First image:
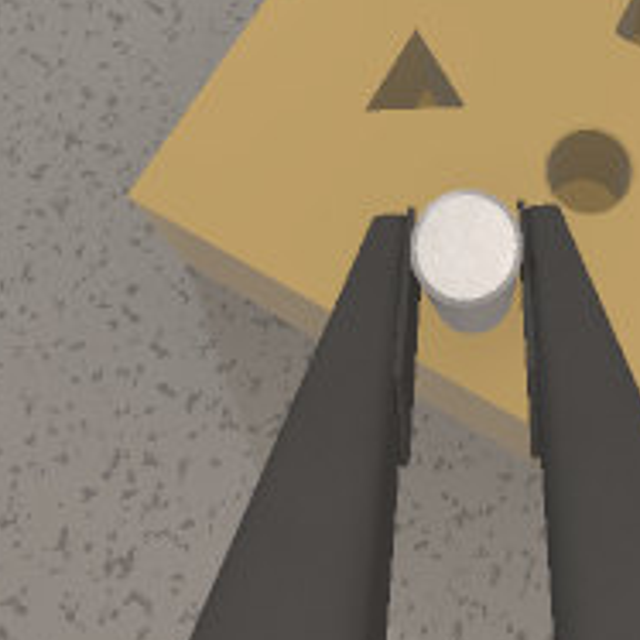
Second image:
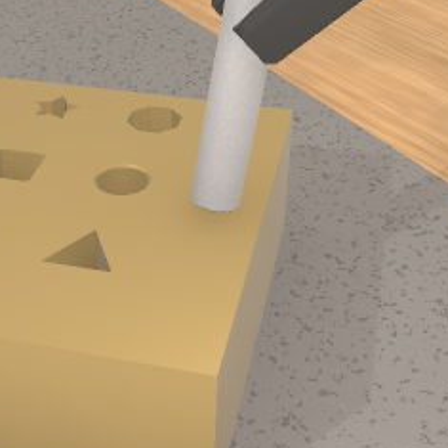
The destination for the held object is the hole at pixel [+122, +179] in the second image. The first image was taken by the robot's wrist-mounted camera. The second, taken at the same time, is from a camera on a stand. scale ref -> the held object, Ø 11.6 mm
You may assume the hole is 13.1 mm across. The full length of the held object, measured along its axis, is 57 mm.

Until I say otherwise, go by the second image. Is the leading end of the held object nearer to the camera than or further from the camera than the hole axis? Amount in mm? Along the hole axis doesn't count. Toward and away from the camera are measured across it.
12.6 mm nearer
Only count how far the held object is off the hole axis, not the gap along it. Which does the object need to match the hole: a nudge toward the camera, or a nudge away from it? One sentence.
It needs a nudge away from the camera.
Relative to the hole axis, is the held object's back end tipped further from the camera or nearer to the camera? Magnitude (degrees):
3.8 degrees further
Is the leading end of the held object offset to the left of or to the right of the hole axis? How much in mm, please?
22.1 mm right
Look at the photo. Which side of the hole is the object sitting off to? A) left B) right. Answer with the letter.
B
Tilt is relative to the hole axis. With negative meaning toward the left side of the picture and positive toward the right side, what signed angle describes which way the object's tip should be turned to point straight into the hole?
+8.2°
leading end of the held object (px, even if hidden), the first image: (472, 291)
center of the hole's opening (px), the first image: (589, 169)
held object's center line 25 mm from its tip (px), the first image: (470, 275)
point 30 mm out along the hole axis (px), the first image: (598, 96)
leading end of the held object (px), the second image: (214, 200)
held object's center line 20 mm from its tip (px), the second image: (229, 123)
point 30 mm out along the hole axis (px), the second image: (118, 68)
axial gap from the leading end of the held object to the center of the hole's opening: 1.9 mm
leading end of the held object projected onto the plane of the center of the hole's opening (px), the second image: (214, 207)
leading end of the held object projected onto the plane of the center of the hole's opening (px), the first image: (473, 294)
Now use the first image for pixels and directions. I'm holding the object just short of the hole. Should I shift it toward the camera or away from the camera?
I should shift it away from the camera.
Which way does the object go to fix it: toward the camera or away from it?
Away from the camera, 18.7 mm.
